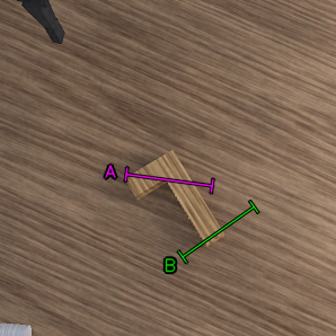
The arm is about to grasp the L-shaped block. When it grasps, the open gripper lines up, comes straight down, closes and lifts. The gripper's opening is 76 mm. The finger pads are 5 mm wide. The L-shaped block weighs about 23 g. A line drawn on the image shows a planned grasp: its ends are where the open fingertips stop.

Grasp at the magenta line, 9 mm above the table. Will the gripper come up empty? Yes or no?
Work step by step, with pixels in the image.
Open fingertips: (126, 174) and (212, 185)
Way in: clear.
The fingers overlap it by 9 mm from their tips.
They meet a corner or a slope.
That's too steep for friction to hold.
Answer: Yes
